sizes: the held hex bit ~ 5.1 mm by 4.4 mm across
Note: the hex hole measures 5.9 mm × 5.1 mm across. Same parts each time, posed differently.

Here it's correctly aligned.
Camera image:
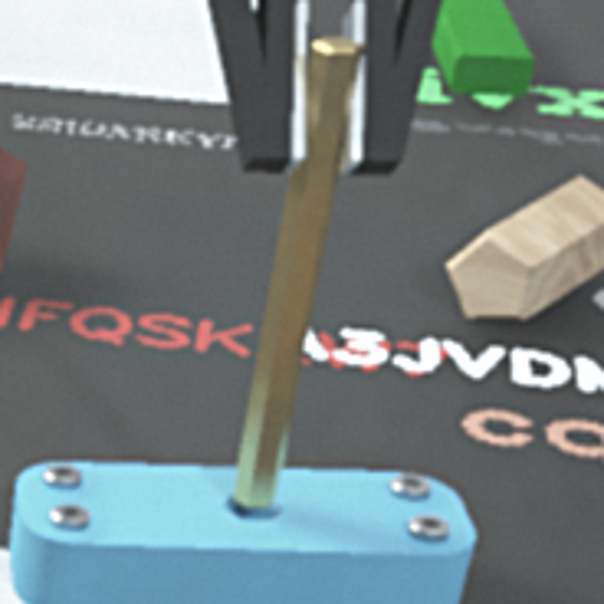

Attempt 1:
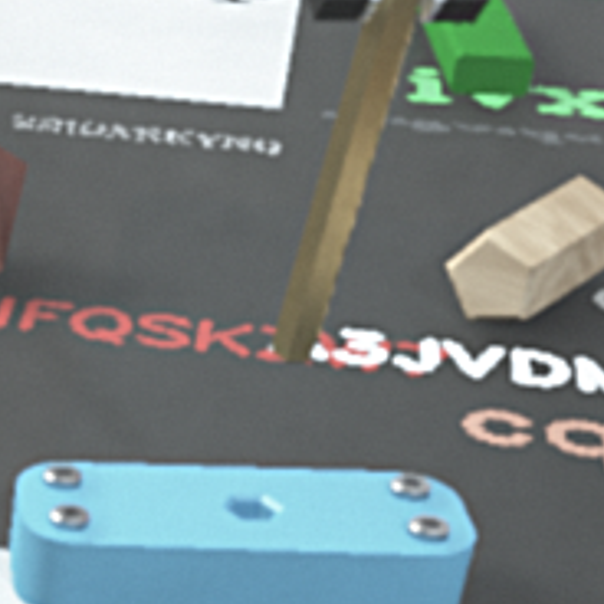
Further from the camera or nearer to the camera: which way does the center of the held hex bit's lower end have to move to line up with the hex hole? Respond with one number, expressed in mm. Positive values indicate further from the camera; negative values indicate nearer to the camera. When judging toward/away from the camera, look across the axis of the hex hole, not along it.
1.6
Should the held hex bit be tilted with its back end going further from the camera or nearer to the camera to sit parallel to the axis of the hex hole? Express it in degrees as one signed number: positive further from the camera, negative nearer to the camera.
9

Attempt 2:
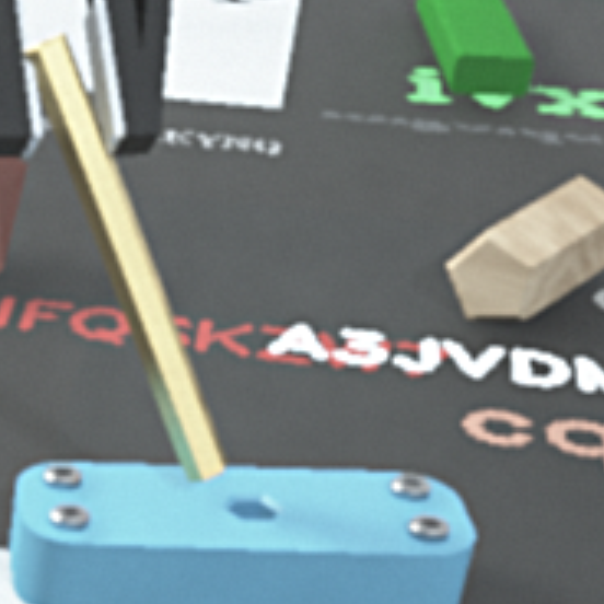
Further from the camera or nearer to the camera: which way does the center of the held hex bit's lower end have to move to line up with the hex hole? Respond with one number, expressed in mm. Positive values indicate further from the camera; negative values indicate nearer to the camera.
-1.0
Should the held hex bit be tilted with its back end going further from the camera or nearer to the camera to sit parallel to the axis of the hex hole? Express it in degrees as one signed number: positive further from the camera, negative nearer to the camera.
-8

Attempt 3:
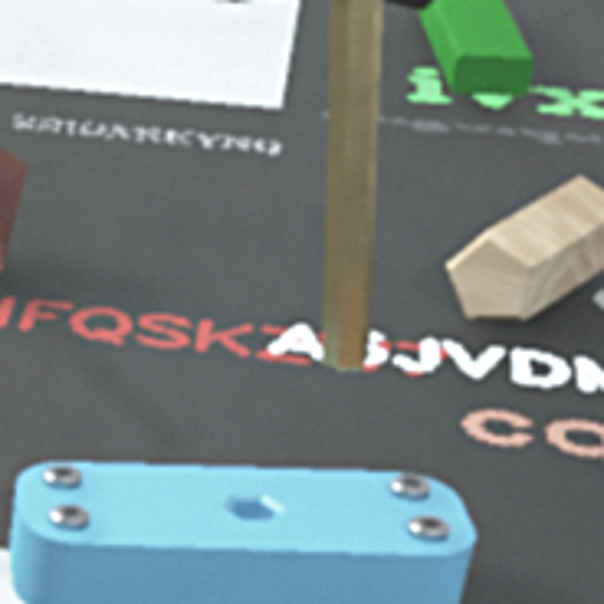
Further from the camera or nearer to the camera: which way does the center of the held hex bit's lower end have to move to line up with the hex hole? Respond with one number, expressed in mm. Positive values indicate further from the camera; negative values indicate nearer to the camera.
0.5
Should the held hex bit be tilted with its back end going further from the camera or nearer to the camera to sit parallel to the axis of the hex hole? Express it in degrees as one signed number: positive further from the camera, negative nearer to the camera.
-3
